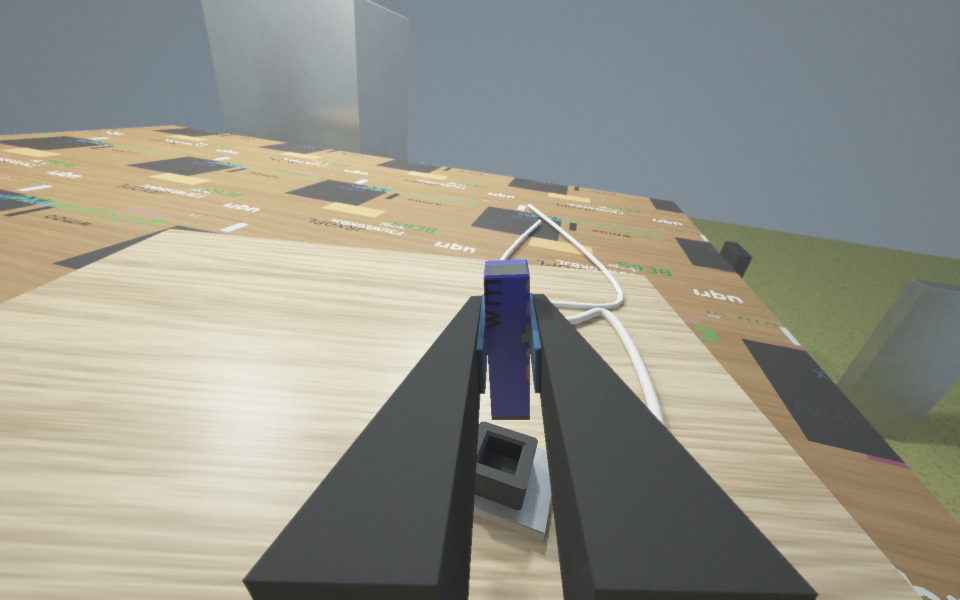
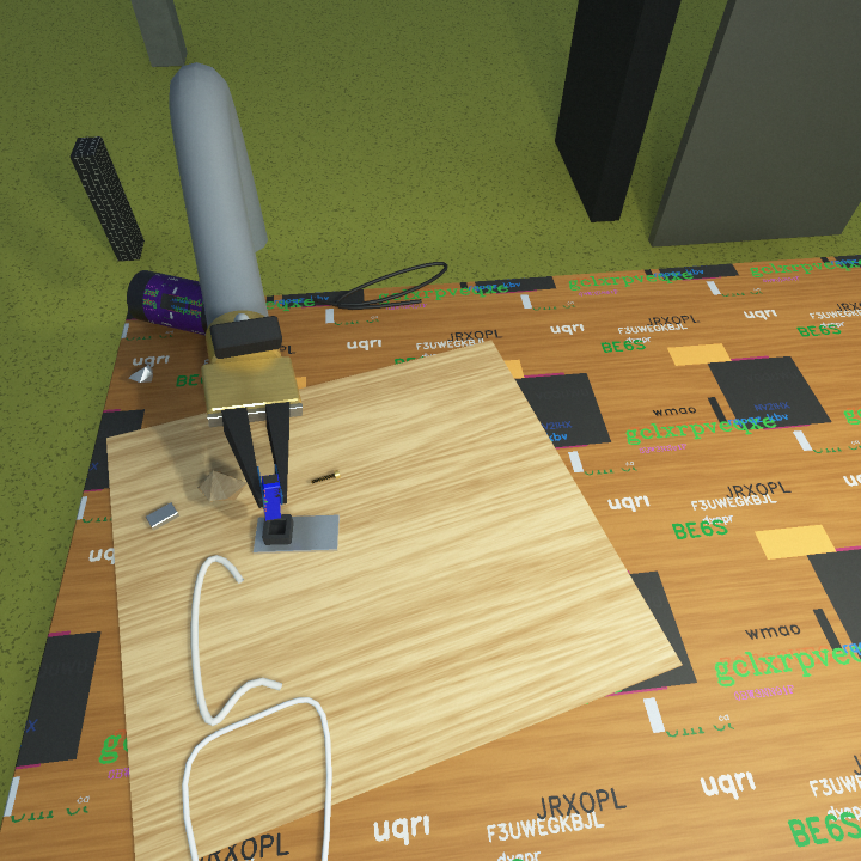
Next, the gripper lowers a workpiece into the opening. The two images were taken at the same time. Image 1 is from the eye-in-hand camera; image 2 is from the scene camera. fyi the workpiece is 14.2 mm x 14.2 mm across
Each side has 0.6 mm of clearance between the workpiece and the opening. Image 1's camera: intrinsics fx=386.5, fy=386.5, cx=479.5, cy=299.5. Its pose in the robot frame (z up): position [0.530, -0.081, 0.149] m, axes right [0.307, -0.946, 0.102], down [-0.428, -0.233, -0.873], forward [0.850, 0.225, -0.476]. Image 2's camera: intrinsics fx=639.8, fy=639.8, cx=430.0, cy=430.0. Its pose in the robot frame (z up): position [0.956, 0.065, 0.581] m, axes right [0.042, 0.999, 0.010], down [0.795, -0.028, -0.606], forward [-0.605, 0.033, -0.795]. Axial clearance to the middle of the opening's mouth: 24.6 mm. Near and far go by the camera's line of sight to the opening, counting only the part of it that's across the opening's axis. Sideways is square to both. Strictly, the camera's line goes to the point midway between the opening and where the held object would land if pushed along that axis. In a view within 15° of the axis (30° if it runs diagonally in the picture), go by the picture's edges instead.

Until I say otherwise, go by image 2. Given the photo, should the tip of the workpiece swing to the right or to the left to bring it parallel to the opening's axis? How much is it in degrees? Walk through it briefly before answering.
Tip at (272, 514)
50 mm back along its center line: (271, 486)
If it were straight, that would be at (261, 486)
The difference has a component of 8.9 px to the right
At about 1.15 px/mm, that's 8.9 / 1.15 = 7.7 mm
Its tail end leans asin(7.7 / 50) = 9° that way, so its tip points to the left
Answer: Right, 9 degrees
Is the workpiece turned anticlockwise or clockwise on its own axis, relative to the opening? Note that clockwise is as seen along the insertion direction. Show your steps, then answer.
Across its tip, its midline runs from (265, 515) to (278, 513)
Matched to the opening, that would run from (265, 513) to (278, 514)
So it's rolled about 15° anticlockwise
Answer: Anticlockwise
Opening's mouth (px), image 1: (501, 452)
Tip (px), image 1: (510, 408)
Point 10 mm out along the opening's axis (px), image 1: (504, 435)
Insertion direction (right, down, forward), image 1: [-0.10, 0.87, 0.48]
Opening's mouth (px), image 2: (276, 526)
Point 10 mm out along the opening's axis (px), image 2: (275, 521)
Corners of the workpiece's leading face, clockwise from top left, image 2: (264, 509), (277, 507), (279, 518), (266, 521)
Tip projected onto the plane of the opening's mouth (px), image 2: (276, 526)
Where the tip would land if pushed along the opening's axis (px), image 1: (502, 451)
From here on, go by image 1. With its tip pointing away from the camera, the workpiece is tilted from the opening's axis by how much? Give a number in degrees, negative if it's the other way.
-1
